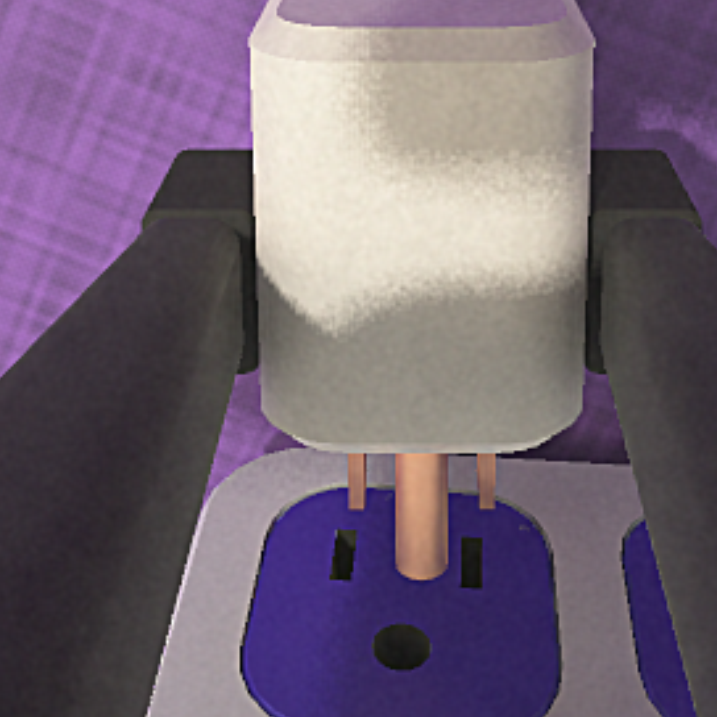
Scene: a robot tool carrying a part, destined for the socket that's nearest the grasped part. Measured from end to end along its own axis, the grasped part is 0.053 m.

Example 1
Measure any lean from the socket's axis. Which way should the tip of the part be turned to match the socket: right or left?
Left

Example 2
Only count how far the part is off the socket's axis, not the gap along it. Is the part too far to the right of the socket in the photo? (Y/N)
Y

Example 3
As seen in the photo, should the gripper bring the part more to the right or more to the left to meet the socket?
It should bring it more to the left.

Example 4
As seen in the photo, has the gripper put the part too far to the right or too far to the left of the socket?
It has put it too far to the right.

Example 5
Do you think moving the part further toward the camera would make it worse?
No

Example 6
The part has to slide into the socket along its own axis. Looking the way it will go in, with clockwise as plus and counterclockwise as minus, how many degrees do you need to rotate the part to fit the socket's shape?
+2°

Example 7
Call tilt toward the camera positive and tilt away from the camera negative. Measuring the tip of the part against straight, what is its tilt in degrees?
+5°

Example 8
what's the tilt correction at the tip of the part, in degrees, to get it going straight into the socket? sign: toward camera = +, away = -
-5°

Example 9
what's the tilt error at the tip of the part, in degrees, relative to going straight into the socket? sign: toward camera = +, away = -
+5°
